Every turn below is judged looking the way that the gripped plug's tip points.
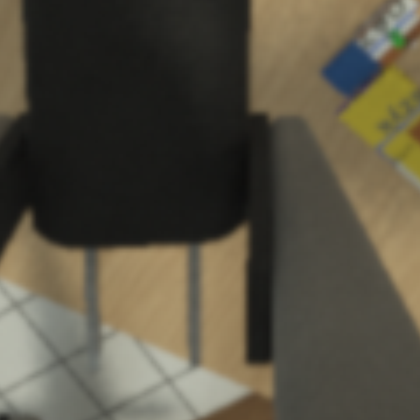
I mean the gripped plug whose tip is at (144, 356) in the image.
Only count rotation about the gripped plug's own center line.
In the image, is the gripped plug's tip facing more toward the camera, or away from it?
Away
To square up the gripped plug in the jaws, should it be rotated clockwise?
Yes
